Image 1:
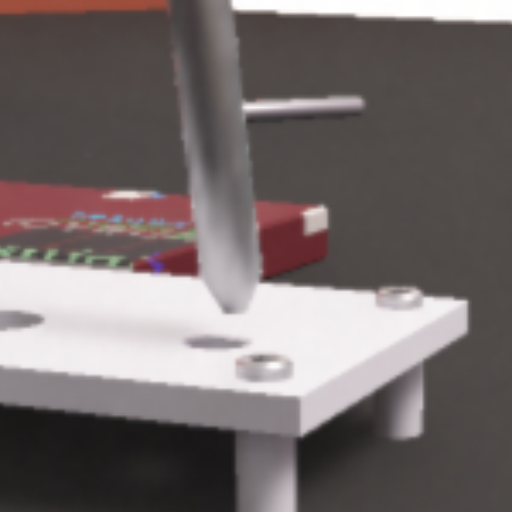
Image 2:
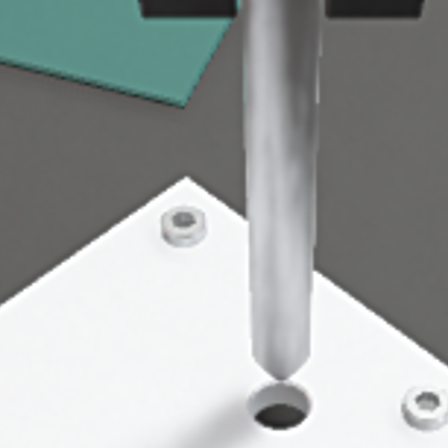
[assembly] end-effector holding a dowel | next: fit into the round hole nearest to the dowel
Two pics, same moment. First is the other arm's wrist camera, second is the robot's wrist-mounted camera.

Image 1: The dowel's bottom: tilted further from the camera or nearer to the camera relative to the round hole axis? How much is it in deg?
2° further
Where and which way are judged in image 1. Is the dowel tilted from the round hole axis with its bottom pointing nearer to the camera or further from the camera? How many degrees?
2° further
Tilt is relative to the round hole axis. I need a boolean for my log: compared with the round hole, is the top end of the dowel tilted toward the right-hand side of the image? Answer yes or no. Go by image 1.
no
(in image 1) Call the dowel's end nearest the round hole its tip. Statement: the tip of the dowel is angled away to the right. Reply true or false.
true
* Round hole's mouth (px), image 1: (217, 342)
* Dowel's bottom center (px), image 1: (235, 311)
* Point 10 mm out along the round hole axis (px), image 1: (214, 229)
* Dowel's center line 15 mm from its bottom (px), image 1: (215, 141)
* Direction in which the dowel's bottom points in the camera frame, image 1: [0.07, 0.92, 0.40]
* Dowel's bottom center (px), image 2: (281, 371)
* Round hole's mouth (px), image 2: (280, 404)
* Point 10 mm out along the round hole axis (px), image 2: (280, 330)
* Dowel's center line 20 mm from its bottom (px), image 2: (281, 223)
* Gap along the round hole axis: 2.6 mm
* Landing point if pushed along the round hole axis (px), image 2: (281, 390)
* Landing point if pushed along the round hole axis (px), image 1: (236, 340)
